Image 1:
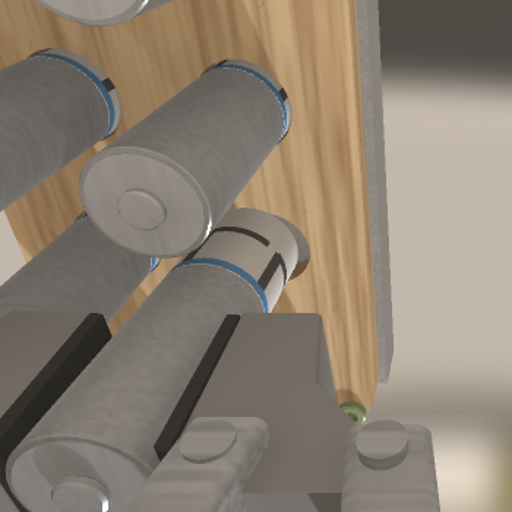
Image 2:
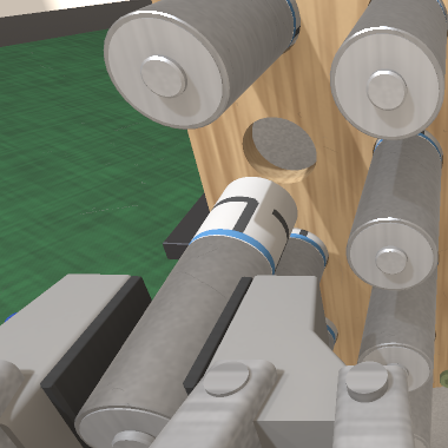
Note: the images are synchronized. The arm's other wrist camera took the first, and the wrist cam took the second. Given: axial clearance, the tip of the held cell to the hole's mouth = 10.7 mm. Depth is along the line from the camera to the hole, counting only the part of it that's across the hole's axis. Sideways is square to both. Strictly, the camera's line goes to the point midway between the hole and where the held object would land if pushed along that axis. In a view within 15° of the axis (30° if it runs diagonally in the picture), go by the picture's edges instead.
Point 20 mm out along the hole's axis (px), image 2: (248, 200)
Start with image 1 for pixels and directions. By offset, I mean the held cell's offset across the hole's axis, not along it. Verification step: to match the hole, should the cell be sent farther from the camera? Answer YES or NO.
YES
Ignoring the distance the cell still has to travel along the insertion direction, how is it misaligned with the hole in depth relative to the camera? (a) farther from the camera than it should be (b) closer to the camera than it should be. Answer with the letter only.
b
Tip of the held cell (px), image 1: (253, 246)
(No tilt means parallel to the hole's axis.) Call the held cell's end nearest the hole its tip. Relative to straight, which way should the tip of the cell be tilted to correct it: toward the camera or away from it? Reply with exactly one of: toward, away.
toward
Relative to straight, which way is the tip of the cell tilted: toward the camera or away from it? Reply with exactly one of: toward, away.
away
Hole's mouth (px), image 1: (268, 248)
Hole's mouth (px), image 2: (280, 151)
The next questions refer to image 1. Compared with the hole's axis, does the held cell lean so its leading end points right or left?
Right
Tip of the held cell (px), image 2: (261, 206)
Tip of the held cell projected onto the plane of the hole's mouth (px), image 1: (272, 216)
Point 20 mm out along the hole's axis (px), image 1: (231, 314)
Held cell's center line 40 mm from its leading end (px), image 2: (174, 372)
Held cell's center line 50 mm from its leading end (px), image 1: (85, 491)
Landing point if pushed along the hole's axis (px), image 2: (276, 180)
